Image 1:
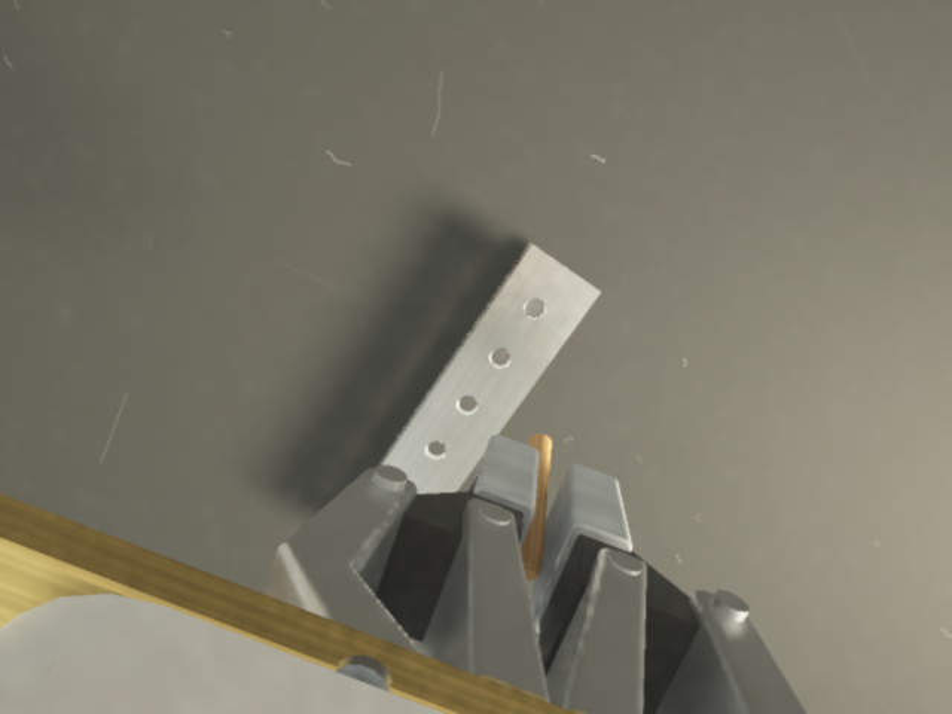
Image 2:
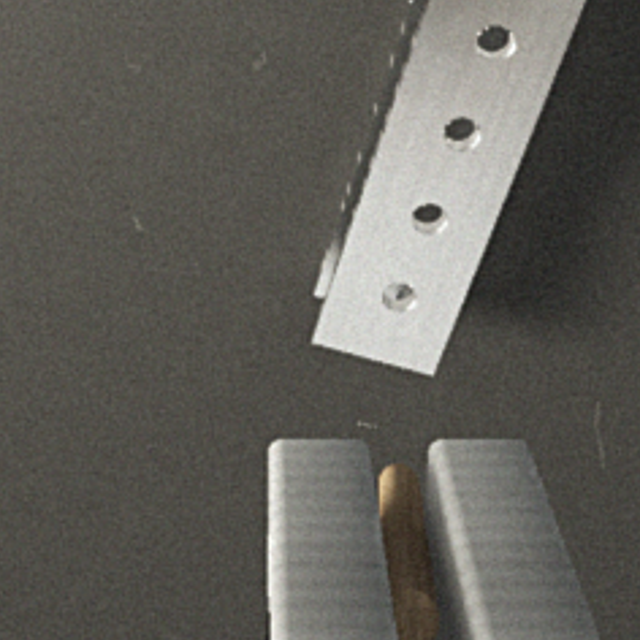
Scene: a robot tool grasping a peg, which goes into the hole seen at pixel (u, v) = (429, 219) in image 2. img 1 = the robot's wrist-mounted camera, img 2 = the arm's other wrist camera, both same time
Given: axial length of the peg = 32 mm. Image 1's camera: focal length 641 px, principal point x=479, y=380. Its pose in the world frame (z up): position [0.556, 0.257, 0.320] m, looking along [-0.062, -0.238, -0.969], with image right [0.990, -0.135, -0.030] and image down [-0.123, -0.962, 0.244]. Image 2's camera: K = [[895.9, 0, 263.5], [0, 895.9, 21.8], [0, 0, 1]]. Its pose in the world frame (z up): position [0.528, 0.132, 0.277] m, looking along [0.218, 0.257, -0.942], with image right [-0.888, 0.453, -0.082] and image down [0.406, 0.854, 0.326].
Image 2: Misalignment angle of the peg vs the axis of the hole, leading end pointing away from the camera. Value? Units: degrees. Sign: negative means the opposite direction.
27.4
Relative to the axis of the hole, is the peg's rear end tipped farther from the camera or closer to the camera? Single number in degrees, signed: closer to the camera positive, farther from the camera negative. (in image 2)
27.4
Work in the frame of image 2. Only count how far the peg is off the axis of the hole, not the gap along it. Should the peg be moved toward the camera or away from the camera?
away from the camera
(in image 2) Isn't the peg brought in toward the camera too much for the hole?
Yes
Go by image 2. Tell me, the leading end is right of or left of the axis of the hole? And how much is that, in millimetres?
8.8 mm left
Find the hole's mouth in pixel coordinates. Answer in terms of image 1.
x=500, y=358
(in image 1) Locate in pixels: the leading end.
x=540, y=439
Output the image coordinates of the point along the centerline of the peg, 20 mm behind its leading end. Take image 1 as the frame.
x=532, y=517
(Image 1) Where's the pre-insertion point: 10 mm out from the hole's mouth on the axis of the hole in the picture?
x=500, y=366
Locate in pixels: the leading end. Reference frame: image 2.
x=399, y=482
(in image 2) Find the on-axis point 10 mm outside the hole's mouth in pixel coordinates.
x=434, y=250
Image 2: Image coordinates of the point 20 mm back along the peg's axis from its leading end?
x=405, y=558
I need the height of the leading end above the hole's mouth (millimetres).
60.7
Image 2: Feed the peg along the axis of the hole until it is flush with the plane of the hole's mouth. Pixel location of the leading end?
x=379, y=211
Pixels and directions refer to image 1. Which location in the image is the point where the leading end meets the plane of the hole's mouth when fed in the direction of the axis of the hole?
x=527, y=371
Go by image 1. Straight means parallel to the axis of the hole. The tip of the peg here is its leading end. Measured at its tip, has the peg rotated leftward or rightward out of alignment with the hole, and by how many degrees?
Rightward, 6.3°
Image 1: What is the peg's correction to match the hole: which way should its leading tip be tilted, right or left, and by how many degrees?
Left, 6.3 degrees
